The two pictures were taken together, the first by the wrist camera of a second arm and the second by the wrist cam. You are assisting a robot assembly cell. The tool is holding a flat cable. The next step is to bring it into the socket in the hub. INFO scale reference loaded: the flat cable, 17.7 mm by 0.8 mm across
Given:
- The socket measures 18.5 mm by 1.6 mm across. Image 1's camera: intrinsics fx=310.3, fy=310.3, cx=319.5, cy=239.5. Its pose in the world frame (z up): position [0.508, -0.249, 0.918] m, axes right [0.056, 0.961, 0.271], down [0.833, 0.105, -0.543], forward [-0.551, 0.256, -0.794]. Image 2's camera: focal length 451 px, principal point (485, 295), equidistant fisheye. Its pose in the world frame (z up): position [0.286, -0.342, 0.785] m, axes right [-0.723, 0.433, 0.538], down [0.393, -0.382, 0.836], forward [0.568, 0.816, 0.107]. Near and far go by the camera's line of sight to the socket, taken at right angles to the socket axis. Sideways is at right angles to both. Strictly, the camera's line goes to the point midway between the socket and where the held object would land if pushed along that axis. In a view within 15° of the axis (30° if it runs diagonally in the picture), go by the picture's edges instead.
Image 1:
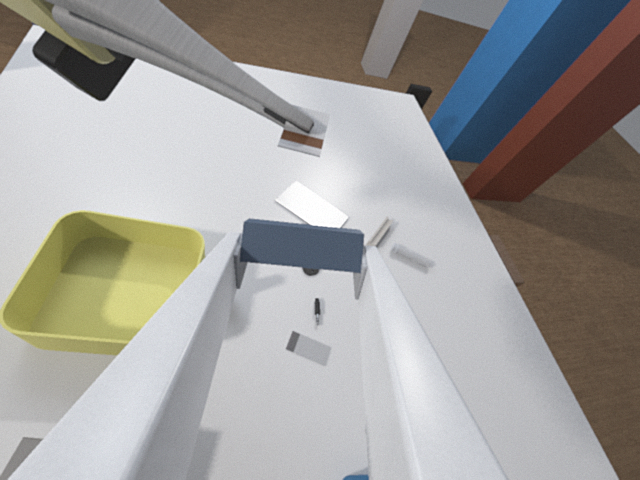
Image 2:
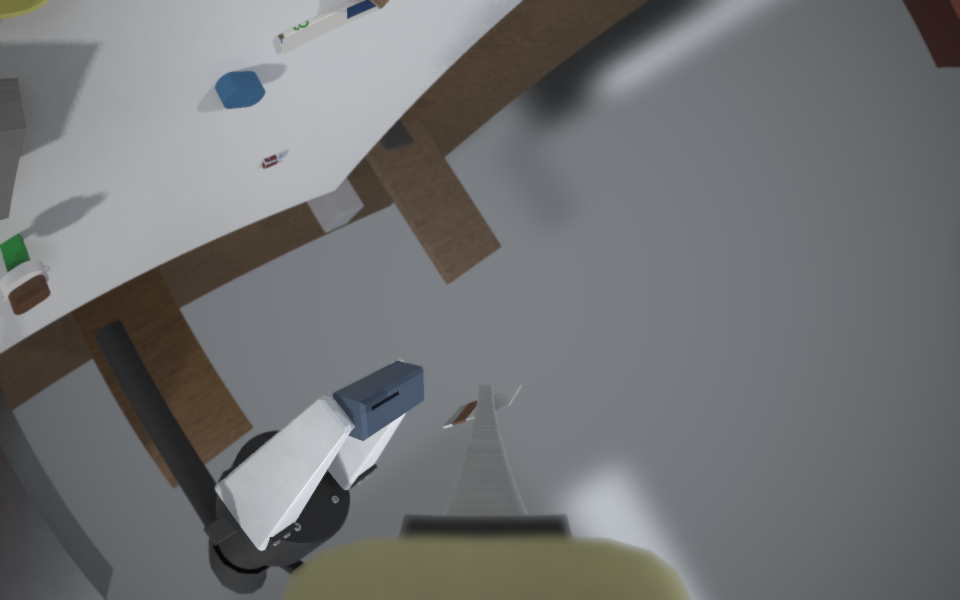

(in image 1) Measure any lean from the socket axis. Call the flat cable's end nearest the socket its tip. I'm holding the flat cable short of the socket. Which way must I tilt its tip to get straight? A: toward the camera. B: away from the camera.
B
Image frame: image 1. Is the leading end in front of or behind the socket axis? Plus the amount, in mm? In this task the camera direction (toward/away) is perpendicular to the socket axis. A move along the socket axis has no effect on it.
in front, 0.2 mm
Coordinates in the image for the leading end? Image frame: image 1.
(298, 151)
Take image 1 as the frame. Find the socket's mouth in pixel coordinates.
(286, 224)
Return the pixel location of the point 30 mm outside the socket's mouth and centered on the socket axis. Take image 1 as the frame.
(293, 151)
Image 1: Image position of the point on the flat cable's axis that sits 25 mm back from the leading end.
(310, 113)
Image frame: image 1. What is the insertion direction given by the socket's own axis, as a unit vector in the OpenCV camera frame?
[-0.10, 0.99, -0.04]
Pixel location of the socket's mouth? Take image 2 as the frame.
(386, 400)
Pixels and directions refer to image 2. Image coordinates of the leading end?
(452, 416)
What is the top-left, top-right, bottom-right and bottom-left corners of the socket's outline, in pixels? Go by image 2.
(372, 407), (399, 390), (399, 394), (372, 410)
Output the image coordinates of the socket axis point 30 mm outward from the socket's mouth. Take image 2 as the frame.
(449, 418)
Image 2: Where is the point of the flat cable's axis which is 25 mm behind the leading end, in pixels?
(509, 397)
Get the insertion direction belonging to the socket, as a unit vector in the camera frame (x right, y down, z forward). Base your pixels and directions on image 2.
[-0.90, -0.12, 0.42]
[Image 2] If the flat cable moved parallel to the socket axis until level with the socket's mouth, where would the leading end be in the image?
(389, 399)
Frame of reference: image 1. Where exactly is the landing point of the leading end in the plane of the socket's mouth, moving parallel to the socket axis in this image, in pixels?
(291, 224)
